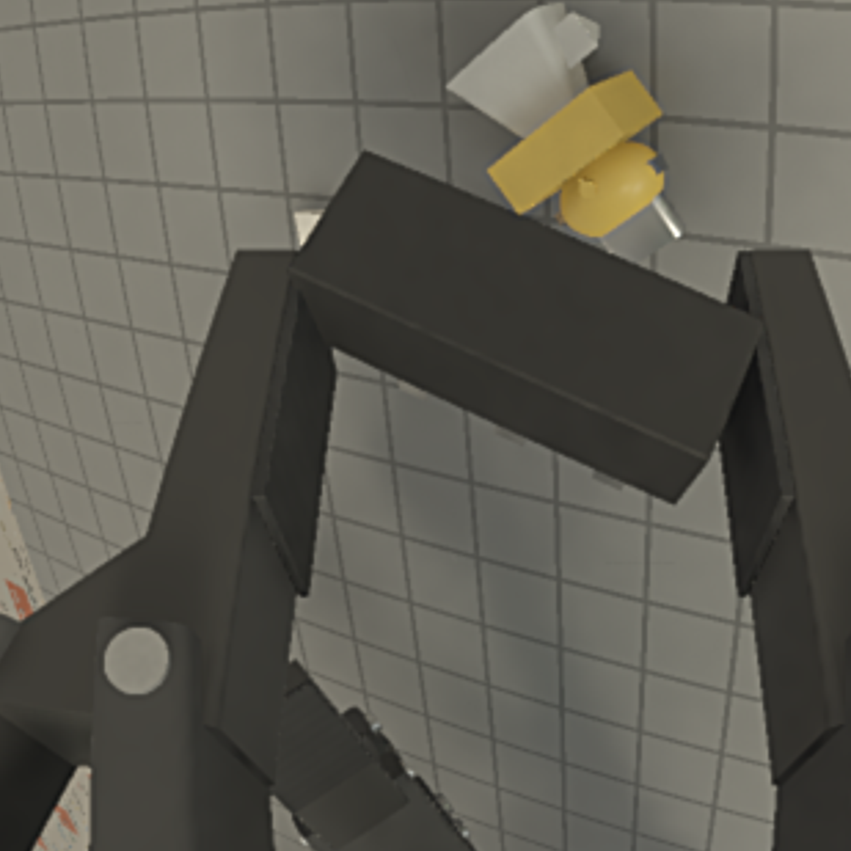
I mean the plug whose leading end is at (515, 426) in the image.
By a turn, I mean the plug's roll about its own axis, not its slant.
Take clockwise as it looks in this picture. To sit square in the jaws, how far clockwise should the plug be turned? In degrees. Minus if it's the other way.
-25
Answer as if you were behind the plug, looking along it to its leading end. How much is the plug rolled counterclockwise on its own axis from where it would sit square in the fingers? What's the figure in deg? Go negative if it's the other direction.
-25
